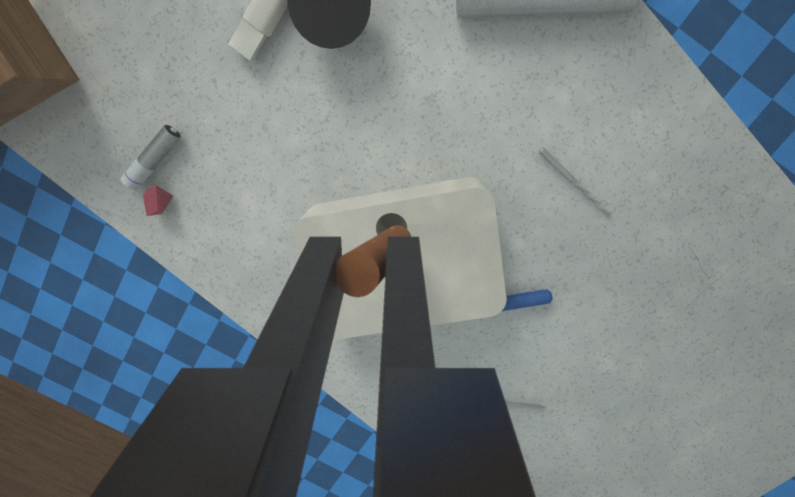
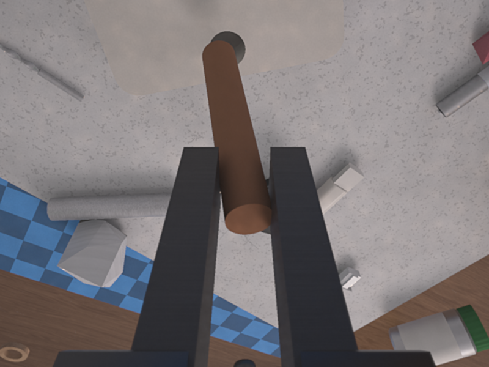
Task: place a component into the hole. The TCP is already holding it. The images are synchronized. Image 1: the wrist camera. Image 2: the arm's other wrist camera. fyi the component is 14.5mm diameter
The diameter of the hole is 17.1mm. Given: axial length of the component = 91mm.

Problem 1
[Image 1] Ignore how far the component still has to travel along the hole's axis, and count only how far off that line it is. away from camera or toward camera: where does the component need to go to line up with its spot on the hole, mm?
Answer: toward camera, 1.4 mm
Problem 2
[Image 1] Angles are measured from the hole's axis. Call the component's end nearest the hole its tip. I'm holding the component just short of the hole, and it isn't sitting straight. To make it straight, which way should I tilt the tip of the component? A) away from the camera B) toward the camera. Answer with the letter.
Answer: B
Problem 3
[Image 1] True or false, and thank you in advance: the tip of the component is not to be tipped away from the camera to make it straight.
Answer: True
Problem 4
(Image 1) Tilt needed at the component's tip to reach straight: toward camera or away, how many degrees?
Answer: Toward, 9.7°
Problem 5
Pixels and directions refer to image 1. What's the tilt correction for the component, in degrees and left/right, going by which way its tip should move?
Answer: 7.5° left
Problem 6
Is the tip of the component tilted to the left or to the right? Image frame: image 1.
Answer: The tip is tilted to the right.
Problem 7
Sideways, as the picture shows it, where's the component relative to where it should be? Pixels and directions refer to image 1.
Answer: Too far right
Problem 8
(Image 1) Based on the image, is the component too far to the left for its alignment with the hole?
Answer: No
